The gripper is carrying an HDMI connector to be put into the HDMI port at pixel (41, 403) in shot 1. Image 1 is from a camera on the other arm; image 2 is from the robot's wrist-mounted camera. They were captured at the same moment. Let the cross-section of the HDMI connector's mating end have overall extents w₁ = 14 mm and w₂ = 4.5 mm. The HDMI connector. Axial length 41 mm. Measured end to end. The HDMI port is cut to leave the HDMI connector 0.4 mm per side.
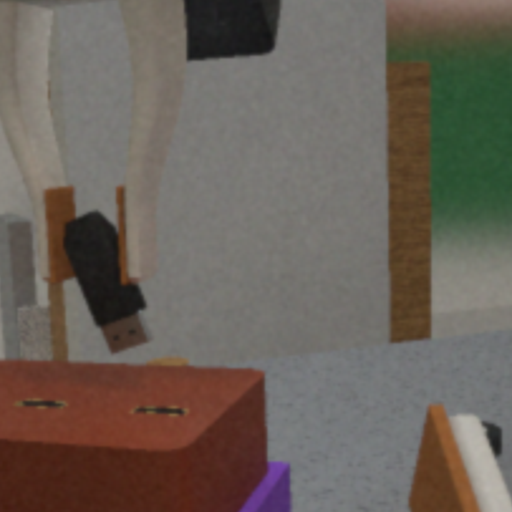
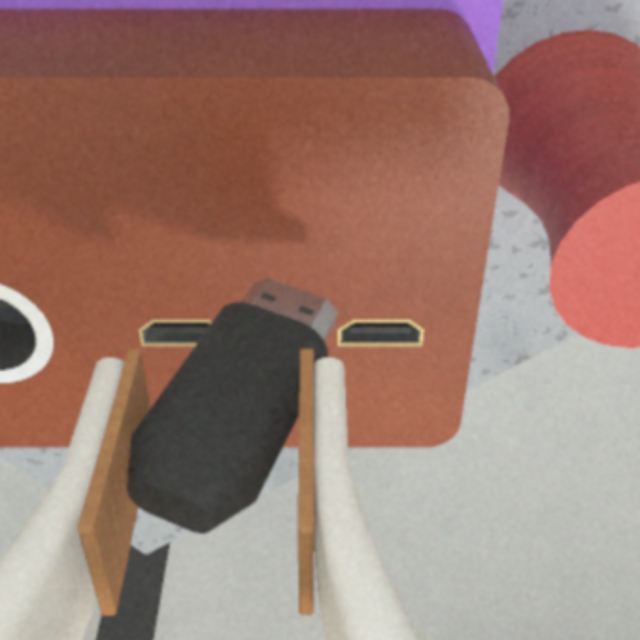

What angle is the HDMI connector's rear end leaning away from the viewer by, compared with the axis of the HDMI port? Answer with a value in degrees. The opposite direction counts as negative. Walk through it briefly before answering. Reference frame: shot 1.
If it were straight, the HDMI connector would be seen about 78° from end-on
It's seen about 86° from end-on
Its rear end leans 86 - 78 = 8° away from the viewer, so its tip points toward the viewer
Final answer: 8
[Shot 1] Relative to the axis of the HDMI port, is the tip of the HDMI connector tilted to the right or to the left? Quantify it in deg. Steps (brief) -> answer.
Tip at [133, 346]
30 mm back along its center line: [94, 251]
If it were straight, that would be at [127, 244]
The difference has a component of 32.7 px to the left
At about 3.46 px/mm, that's 32.7 / 3.46 = 9.5 mm
Its rear end leans asin(9.5 / 30) = 18° that way, so its tip points to the right
Final answer: right, 18°
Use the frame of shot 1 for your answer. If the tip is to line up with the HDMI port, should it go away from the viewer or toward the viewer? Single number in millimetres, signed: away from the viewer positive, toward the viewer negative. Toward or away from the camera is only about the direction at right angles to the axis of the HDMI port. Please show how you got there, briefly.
Shot 1: tip at [133, 346], HDMI port at [41, 403]
Shot 2: tip at [295, 297], HDMI port at [182, 333]
Let g be the gap along the axis, d the offset away from shot 1's camera, and s the offset to the right in shot 1
s ≈ 27.4 mm
In shot 1 it looks 14.2 mm out along the axis: 0.97 g + 0.26 d - 0.01 s = 14.2
In shot 2 it looks -8.6 mm out along the axis: 0.67 g - 0.56 d - 0.49 s = -8.6
Solving: g = 13.0 mm, d = 7.0 mm
Final answer: -7.0
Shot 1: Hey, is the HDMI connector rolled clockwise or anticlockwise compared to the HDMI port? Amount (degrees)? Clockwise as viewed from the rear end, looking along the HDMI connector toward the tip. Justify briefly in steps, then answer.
Across its tip, its midline runs from [115, 352] to [152, 339]
Matched to the HDMI port, that would run from [113, 353] to [154, 338]
So it's rolled about 8° clockwise
Final answer: clockwise, 8°
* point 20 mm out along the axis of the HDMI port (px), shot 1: [36, 334]
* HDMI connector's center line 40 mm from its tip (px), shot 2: [172, 502]
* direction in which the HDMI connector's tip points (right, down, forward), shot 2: [0.34, -0.55, 0.76]
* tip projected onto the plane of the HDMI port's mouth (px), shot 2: [297, 249]
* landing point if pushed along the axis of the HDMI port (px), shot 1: [136, 390]
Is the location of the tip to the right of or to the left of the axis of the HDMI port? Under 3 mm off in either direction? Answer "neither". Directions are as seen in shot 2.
right
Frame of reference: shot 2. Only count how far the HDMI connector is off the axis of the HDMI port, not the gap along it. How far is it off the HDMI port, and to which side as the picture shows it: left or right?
18.2 mm to the right
